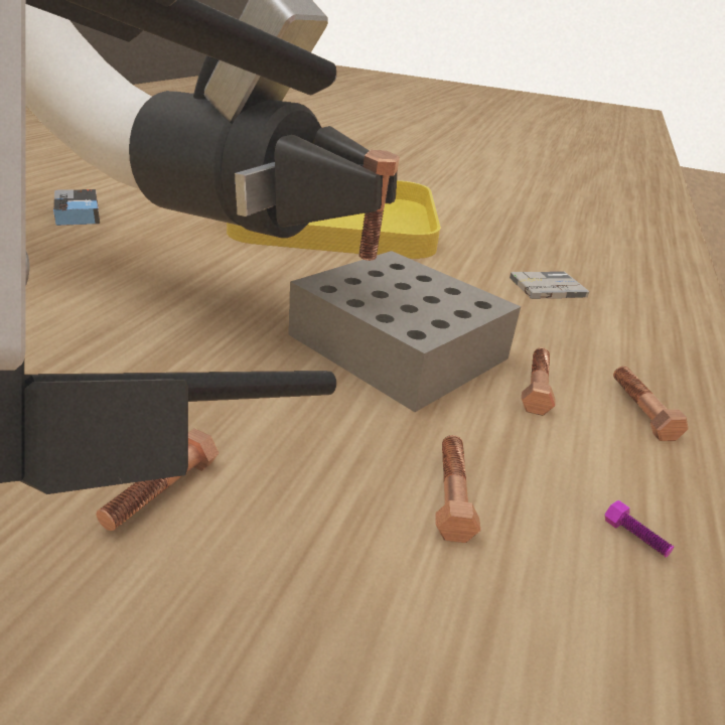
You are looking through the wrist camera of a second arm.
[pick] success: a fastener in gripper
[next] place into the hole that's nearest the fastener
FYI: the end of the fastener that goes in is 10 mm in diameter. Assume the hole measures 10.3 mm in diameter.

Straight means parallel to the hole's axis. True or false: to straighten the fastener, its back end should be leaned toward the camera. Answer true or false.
false

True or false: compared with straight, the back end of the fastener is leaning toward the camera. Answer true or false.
true

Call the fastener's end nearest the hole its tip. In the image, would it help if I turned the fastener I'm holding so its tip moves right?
Yes

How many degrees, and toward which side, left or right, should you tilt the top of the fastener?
3 degrees, left

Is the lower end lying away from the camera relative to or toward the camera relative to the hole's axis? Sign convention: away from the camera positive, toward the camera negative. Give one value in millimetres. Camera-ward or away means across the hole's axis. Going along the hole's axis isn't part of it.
1.0
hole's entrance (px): (355, 303)
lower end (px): (367, 256)
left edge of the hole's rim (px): (346, 302)
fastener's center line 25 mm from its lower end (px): (374, 212)
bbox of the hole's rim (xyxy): [346, 299, 364, 307]
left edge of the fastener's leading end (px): (358, 255)
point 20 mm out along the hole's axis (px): (358, 270)
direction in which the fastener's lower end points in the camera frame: [-0.13, 0.81, 0.57]
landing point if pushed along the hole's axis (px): (362, 303)
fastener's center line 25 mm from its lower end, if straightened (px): (371, 211)
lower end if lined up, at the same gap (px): (359, 256)
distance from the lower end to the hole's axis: 4.2 mm
